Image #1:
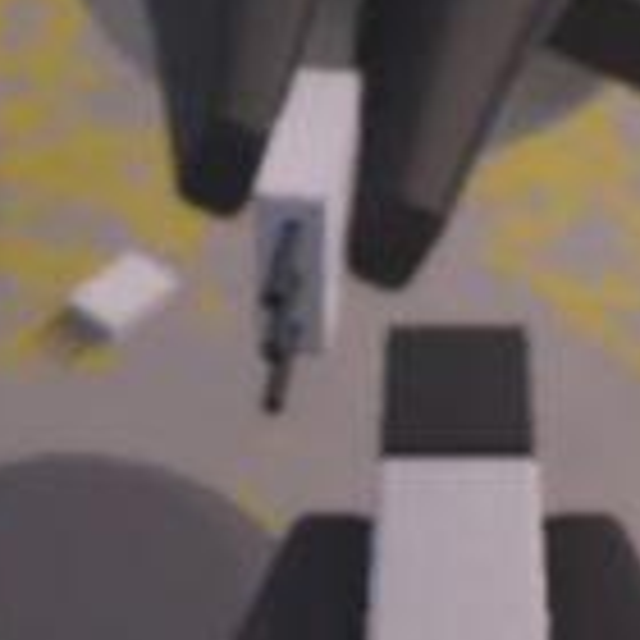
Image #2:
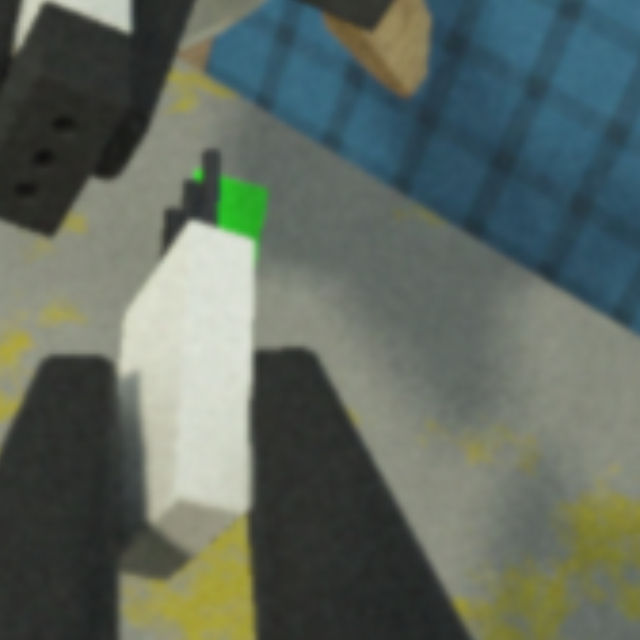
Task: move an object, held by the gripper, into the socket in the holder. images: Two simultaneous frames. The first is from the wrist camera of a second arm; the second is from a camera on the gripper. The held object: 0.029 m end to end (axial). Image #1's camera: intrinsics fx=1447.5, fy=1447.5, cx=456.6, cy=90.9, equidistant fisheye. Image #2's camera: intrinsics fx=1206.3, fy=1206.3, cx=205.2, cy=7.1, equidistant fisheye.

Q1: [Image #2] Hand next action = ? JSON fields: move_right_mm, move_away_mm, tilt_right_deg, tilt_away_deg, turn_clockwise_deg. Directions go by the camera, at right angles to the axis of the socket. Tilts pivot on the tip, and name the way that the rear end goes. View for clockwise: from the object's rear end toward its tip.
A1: {"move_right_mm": -10.8, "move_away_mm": -1.1, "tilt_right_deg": 5, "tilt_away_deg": -7, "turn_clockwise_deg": 3}

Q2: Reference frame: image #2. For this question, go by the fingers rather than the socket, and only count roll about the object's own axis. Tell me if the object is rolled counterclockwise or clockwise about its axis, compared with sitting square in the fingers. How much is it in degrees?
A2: 25 degrees clockwise

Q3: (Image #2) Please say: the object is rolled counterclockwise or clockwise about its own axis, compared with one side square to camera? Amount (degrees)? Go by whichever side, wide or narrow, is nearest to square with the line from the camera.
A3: 22 degrees clockwise

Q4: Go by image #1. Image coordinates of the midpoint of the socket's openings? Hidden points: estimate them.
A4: (457, 418)

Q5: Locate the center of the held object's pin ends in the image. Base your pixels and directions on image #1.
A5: (272, 354)

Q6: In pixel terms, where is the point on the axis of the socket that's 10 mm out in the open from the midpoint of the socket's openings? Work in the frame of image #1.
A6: (457, 307)

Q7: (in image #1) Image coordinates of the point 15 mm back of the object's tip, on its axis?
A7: (303, 231)

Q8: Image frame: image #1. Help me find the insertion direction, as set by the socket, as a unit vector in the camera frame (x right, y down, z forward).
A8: [0.00, 0.51, -0.86]

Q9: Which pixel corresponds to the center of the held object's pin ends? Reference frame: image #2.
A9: (192, 184)

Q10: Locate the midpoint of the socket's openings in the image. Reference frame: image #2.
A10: (44, 160)

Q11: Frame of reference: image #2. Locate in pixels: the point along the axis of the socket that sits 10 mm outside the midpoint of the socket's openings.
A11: (37, 253)

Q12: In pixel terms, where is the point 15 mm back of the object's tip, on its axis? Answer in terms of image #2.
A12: (182, 351)

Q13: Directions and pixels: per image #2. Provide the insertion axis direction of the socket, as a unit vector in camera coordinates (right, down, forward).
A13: [-0.06, -0.52, 0.85]

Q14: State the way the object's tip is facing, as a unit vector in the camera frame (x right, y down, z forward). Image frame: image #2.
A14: [0.03, -0.62, 0.78]

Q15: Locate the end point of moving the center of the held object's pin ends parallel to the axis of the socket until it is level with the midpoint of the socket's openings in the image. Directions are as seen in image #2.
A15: (191, 173)

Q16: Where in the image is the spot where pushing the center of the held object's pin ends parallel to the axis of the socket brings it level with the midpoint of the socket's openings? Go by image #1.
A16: (269, 369)
